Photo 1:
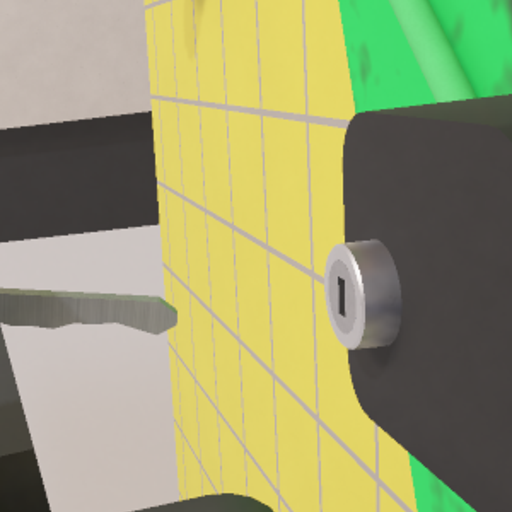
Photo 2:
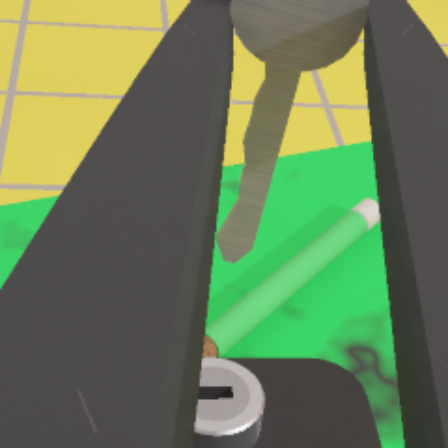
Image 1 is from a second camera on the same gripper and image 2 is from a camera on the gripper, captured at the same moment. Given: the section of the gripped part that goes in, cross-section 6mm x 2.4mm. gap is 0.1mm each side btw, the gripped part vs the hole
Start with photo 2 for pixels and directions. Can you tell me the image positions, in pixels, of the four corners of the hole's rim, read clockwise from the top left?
(194, 387), (232, 386), (233, 399), (195, 399)

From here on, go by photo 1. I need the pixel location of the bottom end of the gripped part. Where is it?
(176, 317)

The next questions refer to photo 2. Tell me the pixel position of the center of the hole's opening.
(214, 393)

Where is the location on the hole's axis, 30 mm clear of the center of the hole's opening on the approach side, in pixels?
(235, 240)

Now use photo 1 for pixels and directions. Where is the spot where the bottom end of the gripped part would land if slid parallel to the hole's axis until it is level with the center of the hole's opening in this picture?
(340, 299)

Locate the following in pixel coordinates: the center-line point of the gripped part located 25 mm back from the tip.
(22, 308)

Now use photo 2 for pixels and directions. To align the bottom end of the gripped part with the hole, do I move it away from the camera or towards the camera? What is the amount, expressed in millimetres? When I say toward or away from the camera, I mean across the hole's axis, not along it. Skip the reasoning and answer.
towards, 0.4 mm

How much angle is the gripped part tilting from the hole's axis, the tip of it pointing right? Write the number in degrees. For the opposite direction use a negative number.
-6.7

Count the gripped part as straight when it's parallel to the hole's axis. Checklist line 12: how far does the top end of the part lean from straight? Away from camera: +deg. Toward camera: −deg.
8.2°

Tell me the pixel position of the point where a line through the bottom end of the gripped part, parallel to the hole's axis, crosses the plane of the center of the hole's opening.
(210, 390)

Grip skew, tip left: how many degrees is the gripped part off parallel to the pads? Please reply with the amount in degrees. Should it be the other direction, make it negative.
14.8

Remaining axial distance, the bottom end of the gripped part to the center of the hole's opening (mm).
26.3 mm

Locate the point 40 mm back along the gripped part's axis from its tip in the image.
(293, 22)

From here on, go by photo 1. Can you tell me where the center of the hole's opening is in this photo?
(342, 296)

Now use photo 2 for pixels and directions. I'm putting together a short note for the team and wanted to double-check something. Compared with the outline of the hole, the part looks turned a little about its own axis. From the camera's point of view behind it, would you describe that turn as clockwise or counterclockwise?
Clockwise

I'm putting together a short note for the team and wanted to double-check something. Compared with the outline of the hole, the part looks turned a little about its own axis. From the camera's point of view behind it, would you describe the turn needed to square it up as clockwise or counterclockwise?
Counterclockwise

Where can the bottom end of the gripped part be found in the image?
(229, 258)
